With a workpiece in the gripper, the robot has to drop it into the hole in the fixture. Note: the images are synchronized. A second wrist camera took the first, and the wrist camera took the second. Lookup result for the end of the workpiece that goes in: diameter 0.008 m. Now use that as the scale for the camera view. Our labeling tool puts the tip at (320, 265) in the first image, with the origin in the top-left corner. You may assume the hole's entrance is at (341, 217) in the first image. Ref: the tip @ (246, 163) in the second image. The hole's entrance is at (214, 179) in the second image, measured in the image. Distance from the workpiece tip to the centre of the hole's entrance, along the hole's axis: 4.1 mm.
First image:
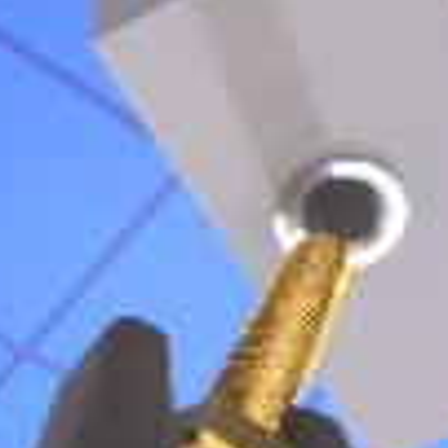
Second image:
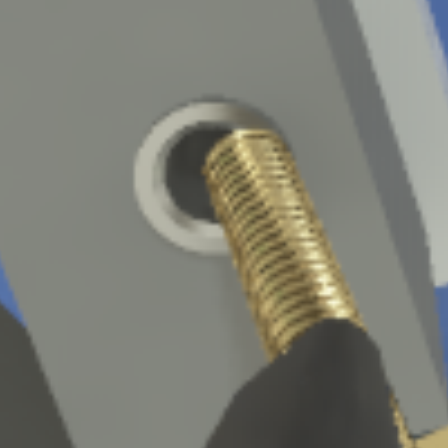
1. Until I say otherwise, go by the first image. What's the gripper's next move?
Tilt the workpiece's back end 15 degrees right and 15 degrees to the far side, pivoting on its tip. Shift the workpiece 0.003 m right and 0.003 m to the near side. Then guide it straight in.
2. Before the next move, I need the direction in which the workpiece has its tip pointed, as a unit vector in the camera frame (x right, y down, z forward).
[0.26, -0.48, 0.84]
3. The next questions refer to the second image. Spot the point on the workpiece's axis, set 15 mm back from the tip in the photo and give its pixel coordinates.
(287, 267)
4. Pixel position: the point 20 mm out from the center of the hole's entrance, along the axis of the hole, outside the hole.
(198, 268)
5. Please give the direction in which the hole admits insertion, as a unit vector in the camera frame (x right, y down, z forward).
[-0.01, -0.27, 0.96]
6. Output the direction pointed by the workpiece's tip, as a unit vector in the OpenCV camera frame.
[-0.27, -0.50, 0.82]
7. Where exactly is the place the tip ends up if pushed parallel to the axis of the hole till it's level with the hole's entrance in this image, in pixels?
(248, 147)
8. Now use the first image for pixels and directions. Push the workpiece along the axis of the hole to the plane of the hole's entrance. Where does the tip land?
(317, 243)
